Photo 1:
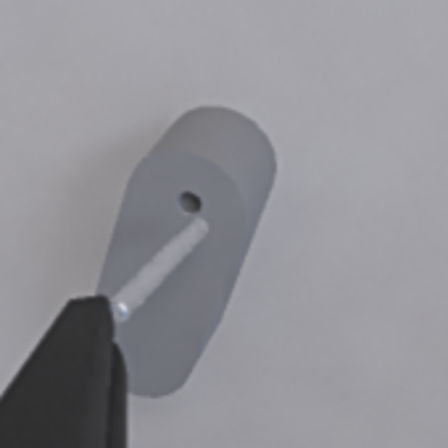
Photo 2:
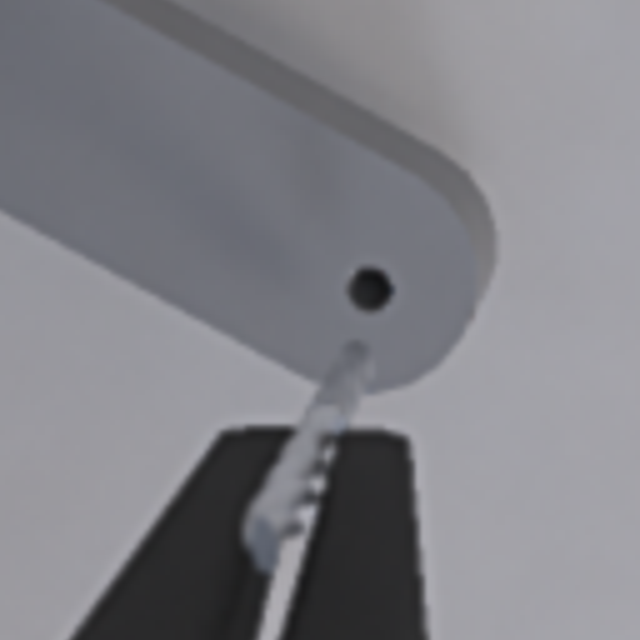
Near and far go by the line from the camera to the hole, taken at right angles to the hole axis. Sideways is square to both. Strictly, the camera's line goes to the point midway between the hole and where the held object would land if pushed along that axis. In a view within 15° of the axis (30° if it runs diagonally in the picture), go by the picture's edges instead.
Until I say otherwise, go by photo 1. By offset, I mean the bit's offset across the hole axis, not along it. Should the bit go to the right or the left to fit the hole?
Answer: It should go to the left.
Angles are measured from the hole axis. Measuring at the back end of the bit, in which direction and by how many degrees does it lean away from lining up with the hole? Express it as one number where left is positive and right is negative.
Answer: +5°
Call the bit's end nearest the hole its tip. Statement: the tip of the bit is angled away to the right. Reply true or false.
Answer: true
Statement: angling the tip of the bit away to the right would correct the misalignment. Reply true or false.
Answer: false
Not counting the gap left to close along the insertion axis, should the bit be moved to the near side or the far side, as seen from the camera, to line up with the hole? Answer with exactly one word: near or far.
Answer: far
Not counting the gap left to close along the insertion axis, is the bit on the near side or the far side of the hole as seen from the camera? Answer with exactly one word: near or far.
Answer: near
